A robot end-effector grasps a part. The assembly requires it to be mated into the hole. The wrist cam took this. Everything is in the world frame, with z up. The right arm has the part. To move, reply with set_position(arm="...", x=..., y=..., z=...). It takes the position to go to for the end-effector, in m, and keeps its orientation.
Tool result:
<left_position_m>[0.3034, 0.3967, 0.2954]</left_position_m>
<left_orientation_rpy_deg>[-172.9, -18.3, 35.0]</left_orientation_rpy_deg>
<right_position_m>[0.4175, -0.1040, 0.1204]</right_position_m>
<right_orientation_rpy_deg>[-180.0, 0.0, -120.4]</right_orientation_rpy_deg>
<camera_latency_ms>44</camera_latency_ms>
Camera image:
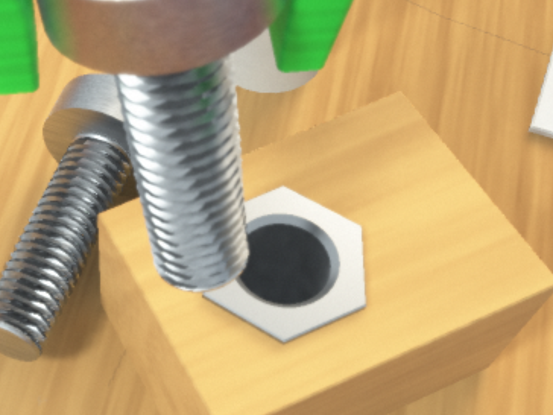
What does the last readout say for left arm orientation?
[-172.9, -18.3, 35.0]
